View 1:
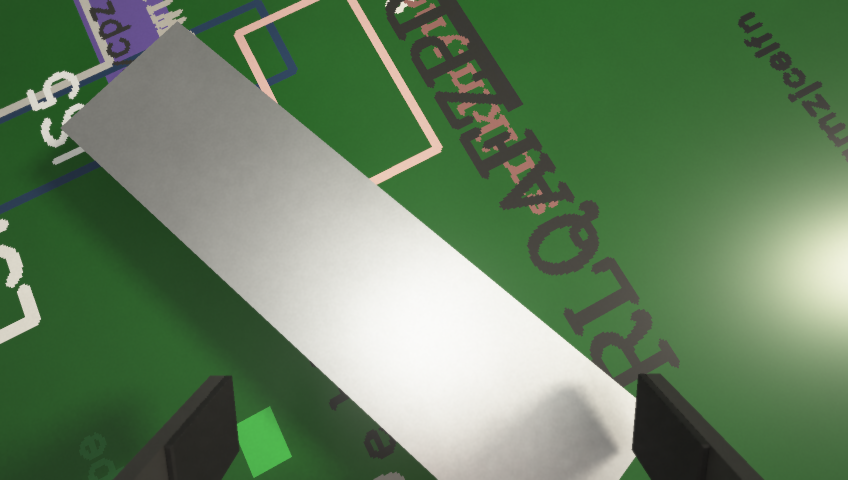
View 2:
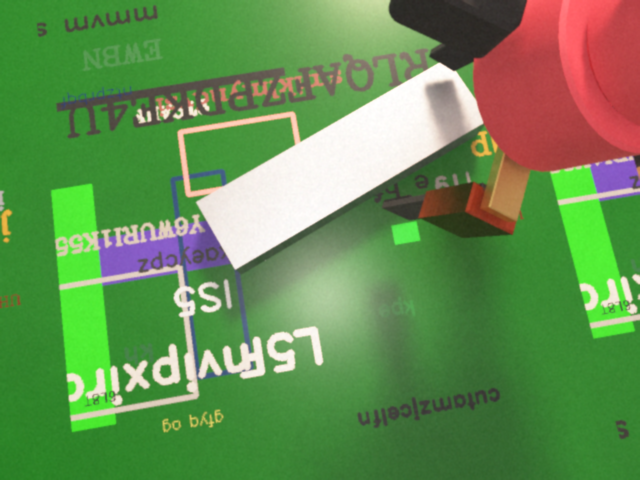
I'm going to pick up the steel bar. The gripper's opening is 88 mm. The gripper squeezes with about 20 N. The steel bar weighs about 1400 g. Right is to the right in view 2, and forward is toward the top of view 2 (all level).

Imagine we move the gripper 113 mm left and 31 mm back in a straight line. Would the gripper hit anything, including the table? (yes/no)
no
